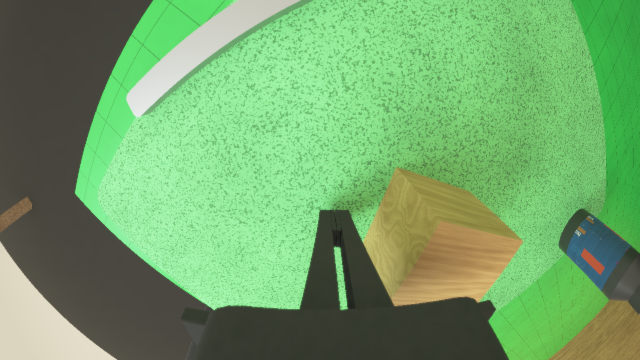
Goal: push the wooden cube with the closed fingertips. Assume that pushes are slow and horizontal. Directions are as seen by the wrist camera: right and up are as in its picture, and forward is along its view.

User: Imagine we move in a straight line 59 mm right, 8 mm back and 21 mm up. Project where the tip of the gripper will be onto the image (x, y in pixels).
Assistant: (435, 181)

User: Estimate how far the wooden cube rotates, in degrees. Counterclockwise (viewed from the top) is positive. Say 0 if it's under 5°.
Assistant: -42
